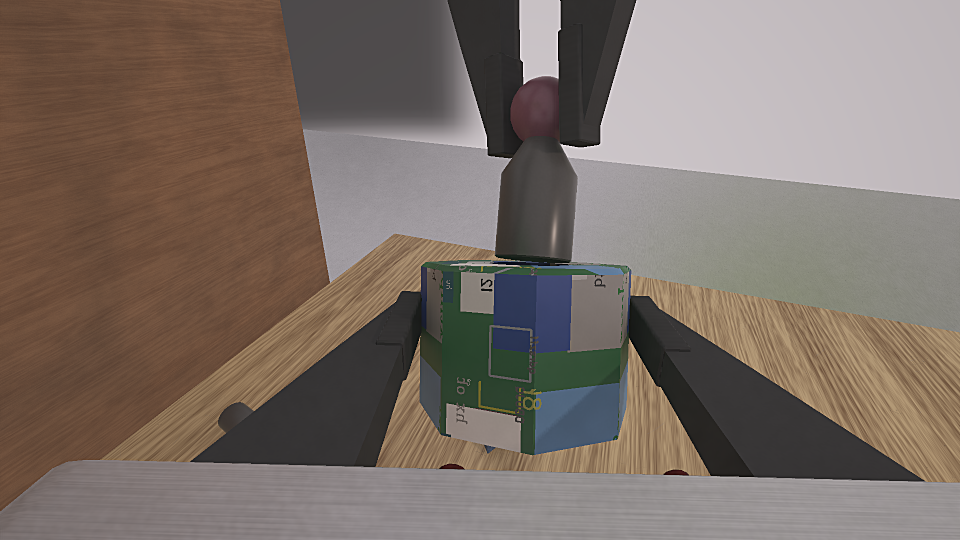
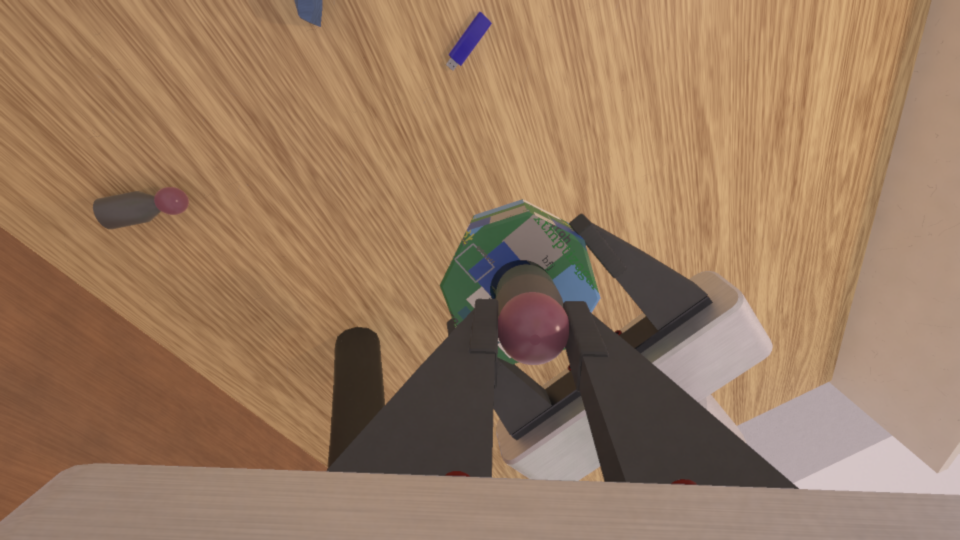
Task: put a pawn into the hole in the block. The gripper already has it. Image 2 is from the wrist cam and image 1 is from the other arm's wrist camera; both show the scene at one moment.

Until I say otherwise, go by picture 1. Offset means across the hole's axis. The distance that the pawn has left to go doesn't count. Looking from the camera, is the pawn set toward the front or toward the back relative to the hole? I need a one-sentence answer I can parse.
It is set toward the front.
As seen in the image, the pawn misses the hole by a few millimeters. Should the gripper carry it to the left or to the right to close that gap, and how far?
To the left, 1.0 mm
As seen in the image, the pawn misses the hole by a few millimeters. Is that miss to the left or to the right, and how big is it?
To the right, 1.0 mm
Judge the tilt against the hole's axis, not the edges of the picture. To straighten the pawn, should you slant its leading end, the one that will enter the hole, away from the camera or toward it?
away
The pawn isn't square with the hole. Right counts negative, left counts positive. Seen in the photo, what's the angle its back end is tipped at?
-3°
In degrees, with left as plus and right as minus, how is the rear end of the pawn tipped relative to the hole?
-3°
